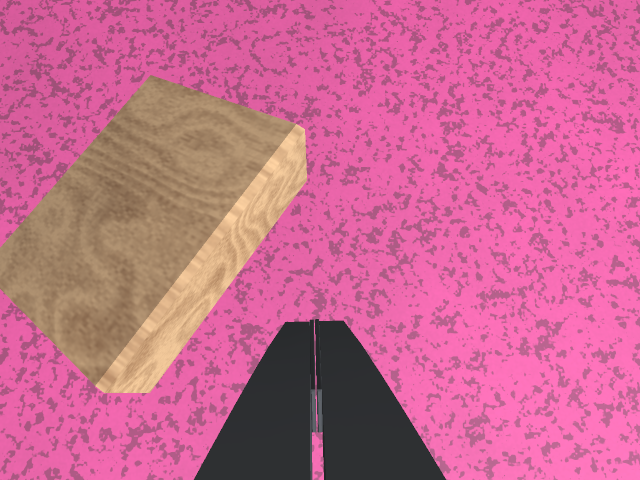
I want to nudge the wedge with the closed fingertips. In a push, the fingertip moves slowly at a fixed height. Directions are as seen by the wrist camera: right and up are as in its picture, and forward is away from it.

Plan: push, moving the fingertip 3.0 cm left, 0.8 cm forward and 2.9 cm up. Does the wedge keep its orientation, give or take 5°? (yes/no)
no

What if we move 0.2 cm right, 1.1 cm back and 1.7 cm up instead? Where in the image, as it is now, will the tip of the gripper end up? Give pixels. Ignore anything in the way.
(327, 253)

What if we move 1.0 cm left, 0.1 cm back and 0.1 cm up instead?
(265, 331)

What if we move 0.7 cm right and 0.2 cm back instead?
(351, 337)
